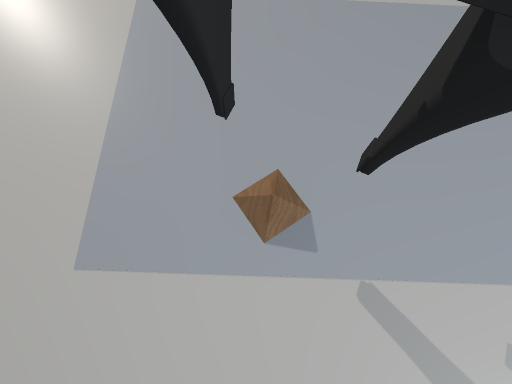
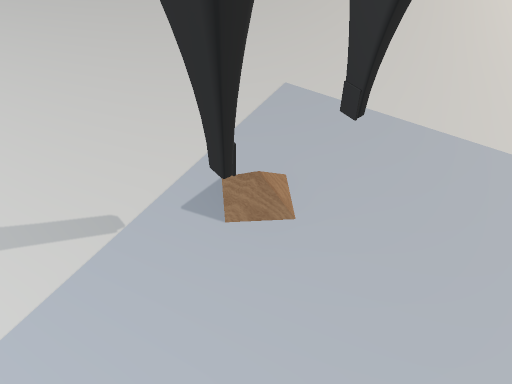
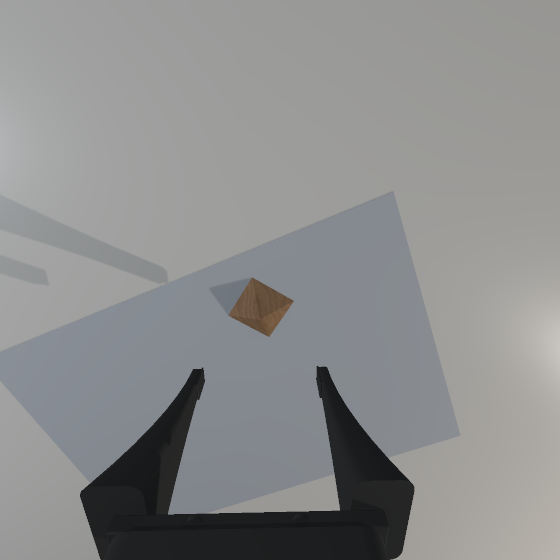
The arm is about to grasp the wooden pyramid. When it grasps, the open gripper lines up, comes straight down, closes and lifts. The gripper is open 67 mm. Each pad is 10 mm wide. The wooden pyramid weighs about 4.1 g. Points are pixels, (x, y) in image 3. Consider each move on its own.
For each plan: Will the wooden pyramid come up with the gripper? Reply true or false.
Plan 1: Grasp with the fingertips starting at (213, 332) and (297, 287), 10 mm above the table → false
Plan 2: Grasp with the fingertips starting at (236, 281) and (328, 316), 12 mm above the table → false
